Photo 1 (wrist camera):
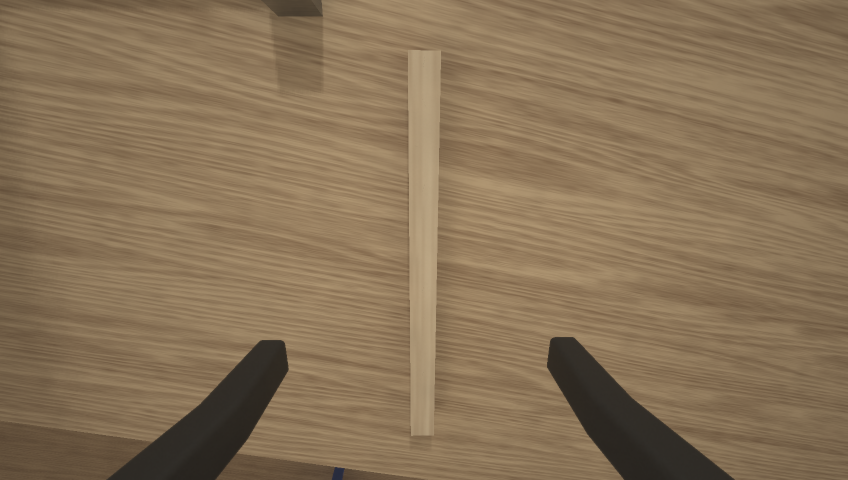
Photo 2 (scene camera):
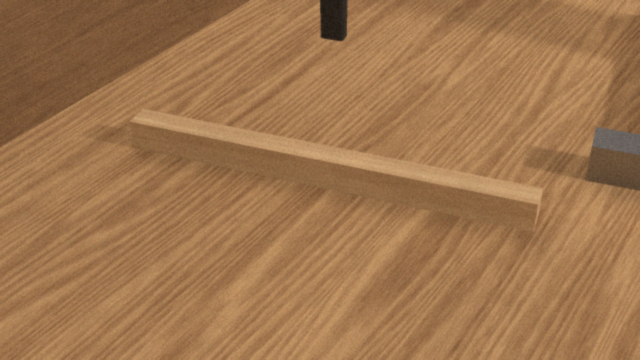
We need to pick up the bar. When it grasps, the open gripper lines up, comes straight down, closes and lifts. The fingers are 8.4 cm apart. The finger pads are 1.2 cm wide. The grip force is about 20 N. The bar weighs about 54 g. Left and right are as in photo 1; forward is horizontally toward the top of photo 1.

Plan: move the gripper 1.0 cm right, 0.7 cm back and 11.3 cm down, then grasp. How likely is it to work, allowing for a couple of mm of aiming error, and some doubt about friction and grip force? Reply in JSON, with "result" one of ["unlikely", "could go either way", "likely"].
{"result": "likely"}
